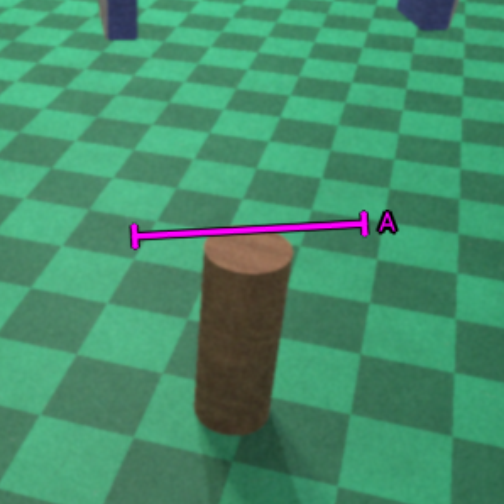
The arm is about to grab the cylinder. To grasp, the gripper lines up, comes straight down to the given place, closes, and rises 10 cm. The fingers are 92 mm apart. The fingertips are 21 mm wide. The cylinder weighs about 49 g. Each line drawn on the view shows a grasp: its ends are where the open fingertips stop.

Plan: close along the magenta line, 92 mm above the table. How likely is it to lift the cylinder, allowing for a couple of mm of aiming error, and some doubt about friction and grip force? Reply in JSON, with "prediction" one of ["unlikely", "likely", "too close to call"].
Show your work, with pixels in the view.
Open fingertips: [134, 236] and [364, 223]
Way in: clear.
Between the pads: nothing. They close 5 mm short of it.
Answer: {"prediction": "unlikely"}
